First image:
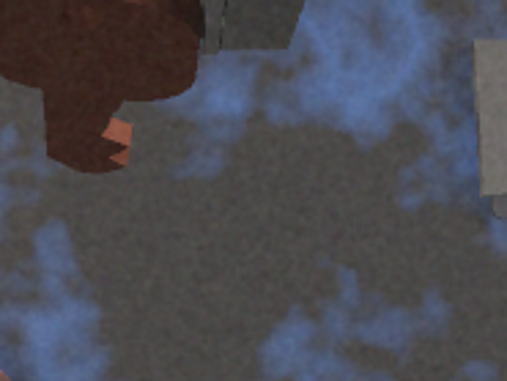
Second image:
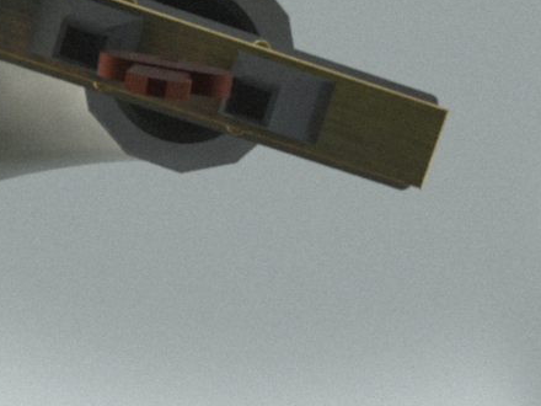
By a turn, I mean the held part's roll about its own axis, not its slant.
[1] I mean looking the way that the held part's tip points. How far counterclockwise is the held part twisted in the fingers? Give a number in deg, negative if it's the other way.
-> -8
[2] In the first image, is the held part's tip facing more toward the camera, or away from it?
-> away
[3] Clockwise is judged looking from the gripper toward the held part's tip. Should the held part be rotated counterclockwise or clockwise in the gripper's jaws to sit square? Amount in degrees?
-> counterclockwise, 8°
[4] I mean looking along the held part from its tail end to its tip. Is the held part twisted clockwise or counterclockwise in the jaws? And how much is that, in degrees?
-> clockwise, 8°
